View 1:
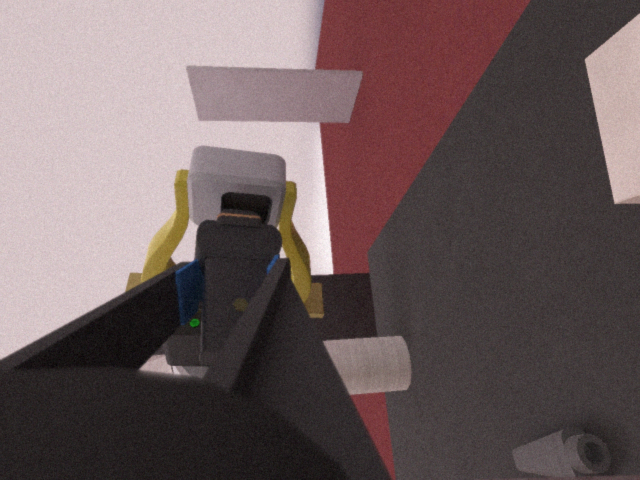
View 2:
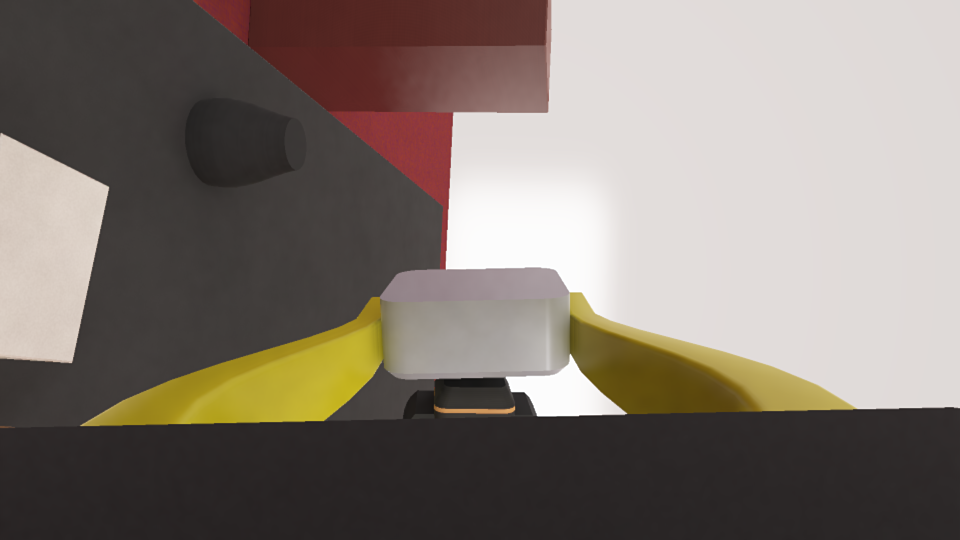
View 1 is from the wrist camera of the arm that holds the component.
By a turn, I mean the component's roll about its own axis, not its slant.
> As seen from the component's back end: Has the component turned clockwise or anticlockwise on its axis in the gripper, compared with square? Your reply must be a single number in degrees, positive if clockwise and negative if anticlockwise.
19.1
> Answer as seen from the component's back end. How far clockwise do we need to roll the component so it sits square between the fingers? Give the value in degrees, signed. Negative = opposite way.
-19.1
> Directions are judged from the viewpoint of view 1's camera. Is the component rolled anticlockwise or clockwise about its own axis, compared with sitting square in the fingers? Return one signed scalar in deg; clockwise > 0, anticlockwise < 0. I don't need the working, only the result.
19.1
